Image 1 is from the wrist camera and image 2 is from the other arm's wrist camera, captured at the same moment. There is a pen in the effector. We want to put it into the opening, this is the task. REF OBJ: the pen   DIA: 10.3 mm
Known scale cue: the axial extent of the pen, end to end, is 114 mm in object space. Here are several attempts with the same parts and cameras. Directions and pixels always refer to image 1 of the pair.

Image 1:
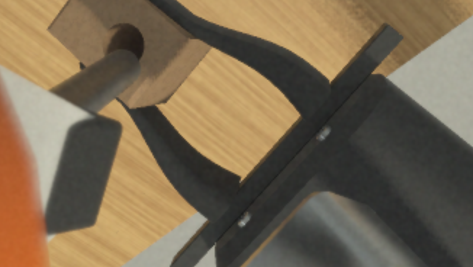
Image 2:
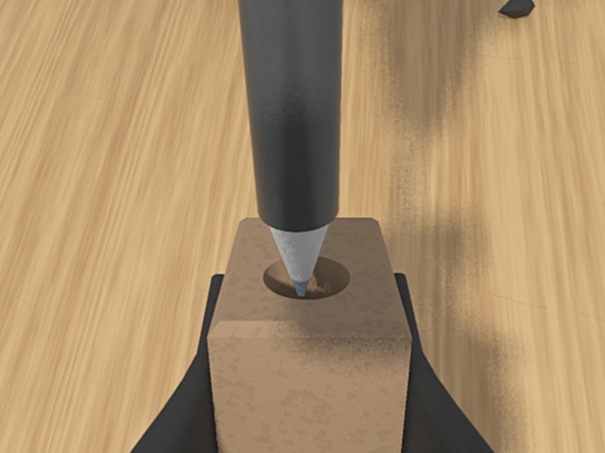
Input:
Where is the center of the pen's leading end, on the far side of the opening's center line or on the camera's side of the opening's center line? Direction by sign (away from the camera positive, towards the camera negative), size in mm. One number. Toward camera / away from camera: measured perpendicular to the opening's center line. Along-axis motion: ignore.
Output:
-4
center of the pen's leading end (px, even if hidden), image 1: [134, 59]
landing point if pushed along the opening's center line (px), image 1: [134, 59]
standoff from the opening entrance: 0 mm

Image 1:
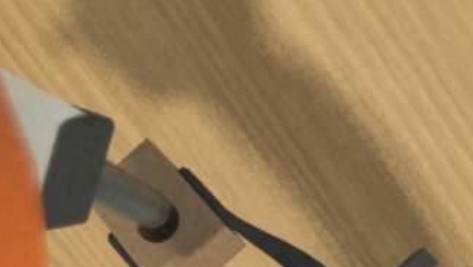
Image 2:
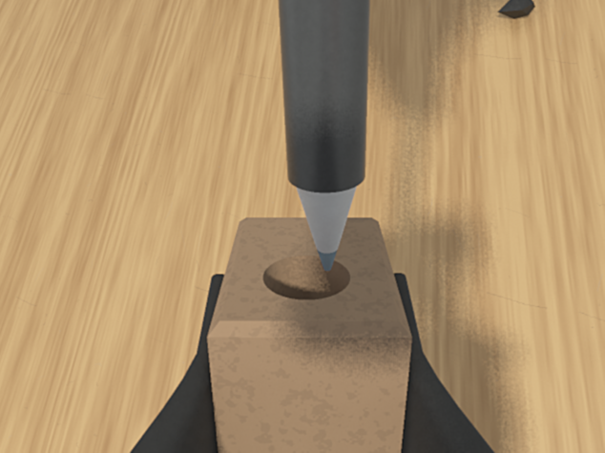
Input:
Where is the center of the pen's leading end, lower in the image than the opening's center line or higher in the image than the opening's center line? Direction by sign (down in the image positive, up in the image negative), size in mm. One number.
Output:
0
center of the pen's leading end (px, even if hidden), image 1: [166, 216]
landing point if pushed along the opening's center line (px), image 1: [169, 218]
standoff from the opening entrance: 2 mm

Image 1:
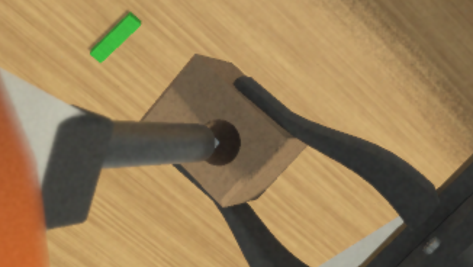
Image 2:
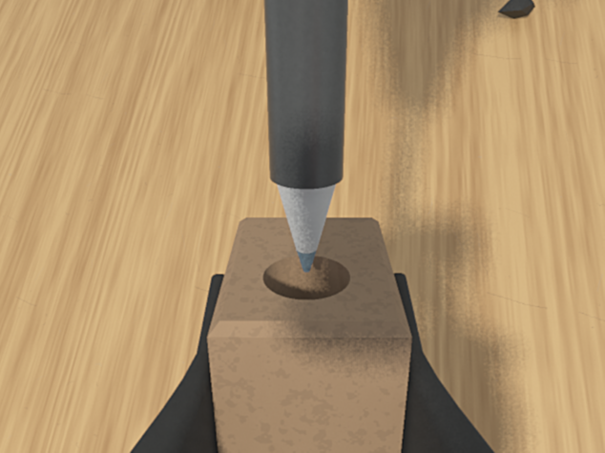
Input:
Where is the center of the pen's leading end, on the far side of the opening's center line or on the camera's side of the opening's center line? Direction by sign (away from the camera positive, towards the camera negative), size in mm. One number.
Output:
0
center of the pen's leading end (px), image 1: [217, 142]
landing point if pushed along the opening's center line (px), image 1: [218, 142]
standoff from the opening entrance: 1 mm

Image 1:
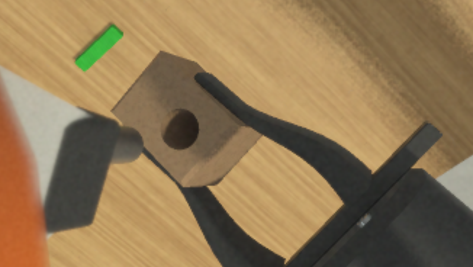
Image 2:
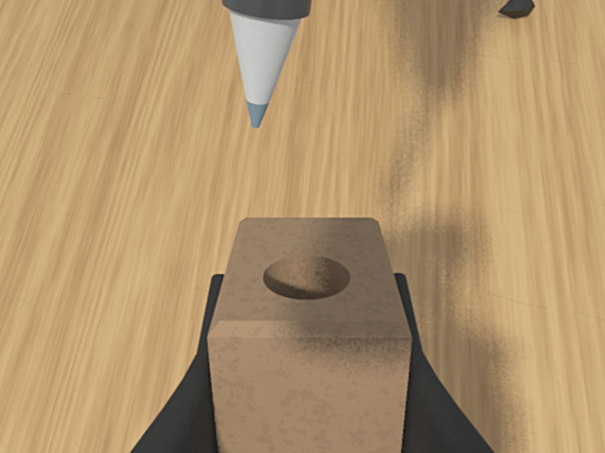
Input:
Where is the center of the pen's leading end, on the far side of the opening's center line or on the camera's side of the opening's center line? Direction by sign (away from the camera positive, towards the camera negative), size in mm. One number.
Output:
3
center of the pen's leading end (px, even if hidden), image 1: [137, 145]
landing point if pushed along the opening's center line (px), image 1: [168, 147]
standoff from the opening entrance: 23 mm

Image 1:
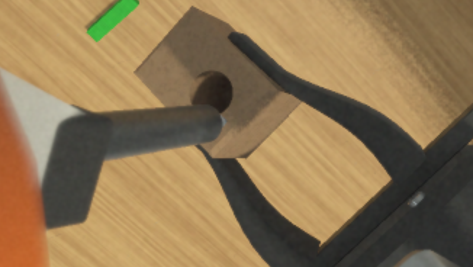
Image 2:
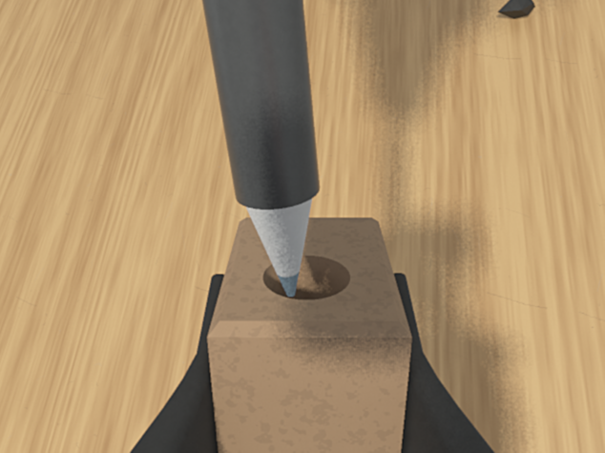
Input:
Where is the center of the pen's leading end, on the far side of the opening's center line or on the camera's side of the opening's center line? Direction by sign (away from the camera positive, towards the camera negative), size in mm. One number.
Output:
-7
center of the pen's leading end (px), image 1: [225, 121]
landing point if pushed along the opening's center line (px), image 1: [228, 121]
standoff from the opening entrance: 3 mm

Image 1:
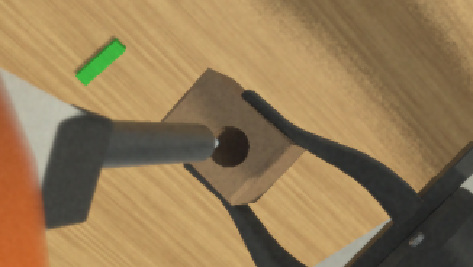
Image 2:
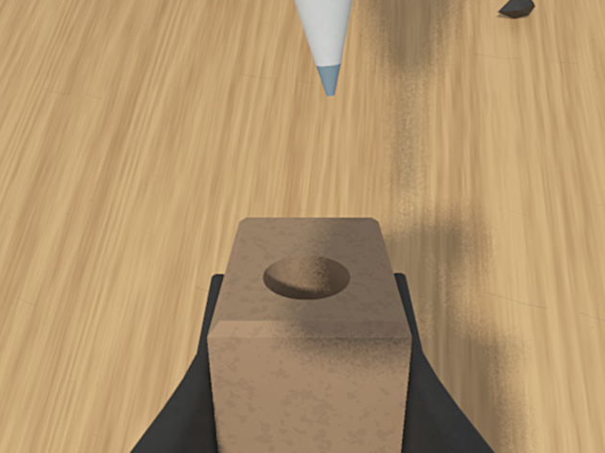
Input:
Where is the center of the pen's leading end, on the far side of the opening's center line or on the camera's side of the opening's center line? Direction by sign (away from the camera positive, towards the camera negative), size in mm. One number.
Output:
-4
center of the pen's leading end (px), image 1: [217, 142]
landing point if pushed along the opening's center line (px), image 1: [242, 146]
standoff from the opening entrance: 28 mm
